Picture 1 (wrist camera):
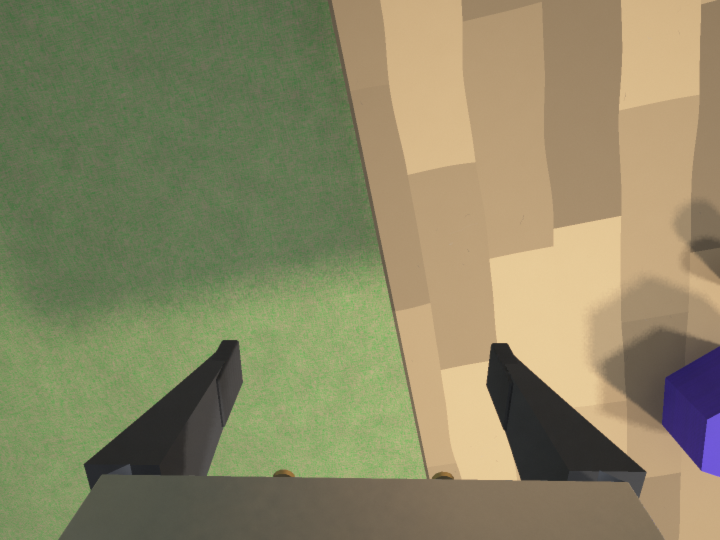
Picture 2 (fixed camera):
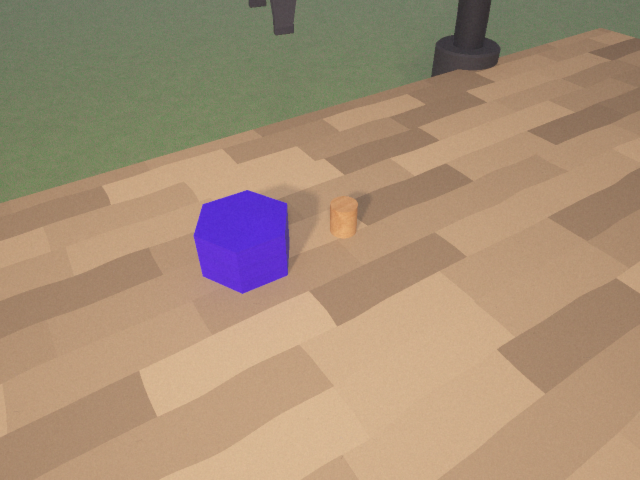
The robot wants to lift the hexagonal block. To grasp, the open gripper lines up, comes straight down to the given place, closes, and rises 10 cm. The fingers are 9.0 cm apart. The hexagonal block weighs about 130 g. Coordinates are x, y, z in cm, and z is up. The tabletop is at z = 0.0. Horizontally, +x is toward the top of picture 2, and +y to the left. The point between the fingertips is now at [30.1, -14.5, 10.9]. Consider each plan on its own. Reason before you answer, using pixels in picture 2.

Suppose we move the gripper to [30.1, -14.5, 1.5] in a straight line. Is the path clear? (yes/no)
Path of the gripper's tip: [269, 18] to [275, 105]
Height above the table: 10.9 cm to 1.5 cm
Nothing is in the way.
Answer: yes

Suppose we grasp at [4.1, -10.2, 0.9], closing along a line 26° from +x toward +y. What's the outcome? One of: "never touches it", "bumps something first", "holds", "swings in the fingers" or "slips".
Open fingertips: [180, 232] and [212, 307]
Their height above the table: 0.9 cm
Way in: clear.
The fingers overlap it by 3.2 cm from their tips.
They meet a corner or a slope.
That's too steep for friction to hold.
Answer: slips

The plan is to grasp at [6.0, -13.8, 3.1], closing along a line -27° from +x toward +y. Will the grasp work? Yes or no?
Open fingertips: [205, 264] and [273, 195]
Their height above the table: 3.1 cm
Way in: clear.
The fingers overlap it by 0.9 cm from their tips.
Width at the pads: 6.4 cm
Once gripped, the pads press on it head-on.
Weight: about 130 g
Center of mass: [245, 239], 0.2 cm horizontally from the middle of where it's gripped
The pads can hold that.
Answer: Yes

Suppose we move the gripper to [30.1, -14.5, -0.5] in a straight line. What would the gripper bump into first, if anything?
Path of the gripper's tip: [269, 18] to [277, 121]
Height above the table: 10.9 cm to -0.5 cm
After 10.9 cm, a finger hits the table at [273, 100].
Answer: The table

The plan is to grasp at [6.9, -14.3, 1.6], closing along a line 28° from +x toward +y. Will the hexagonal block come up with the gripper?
Open fingertips: [232, 204] and [276, 270]
Their height above the table: 1.6 cm
Way in: clear.
The fingers overlap it by 2.5 cm from their tips.
Width at the pads: 6.4 cm
Once gripped, the pads press on it head-on.
Weight: about 130 g
Center of mass: [245, 239], 0.9 cm horizontally from the middle of where it's gripped
The pads can hold that.
Answer: Yes.

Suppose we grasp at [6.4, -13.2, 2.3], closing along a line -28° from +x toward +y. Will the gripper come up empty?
Open fingertips: [198, 268] and [268, 201]
Their height above the table: 2.3 cm
Way in: clear.
The fingers overlap it by 1.7 cm from their tips.
Width at the pads: 6.4 cm
Once gripped, the pads press on it head-on.
Weight: about 130 g
Center of mass: [245, 239], 0.9 cm horizontally from the middle of where it's gripped
The pads can hold that.
Answer: No.
